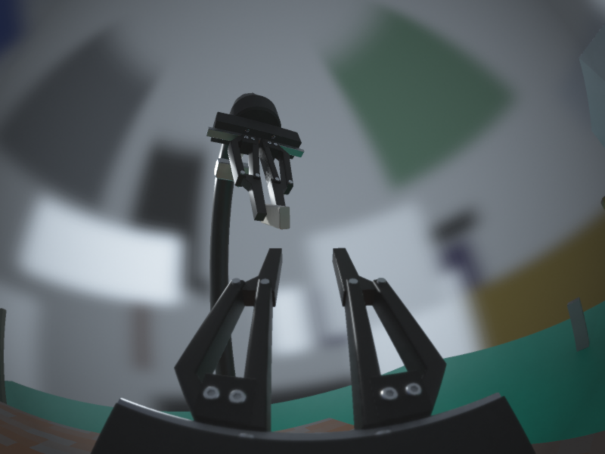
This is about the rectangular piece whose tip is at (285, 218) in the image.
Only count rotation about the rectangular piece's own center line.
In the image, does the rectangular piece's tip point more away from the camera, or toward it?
Toward
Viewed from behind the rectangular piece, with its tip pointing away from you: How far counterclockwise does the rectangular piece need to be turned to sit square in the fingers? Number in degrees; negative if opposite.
10
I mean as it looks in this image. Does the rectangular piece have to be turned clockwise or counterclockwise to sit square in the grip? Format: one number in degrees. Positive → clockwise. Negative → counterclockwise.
10
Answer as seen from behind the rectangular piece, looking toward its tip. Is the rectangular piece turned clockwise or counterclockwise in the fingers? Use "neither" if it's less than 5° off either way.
Clockwise
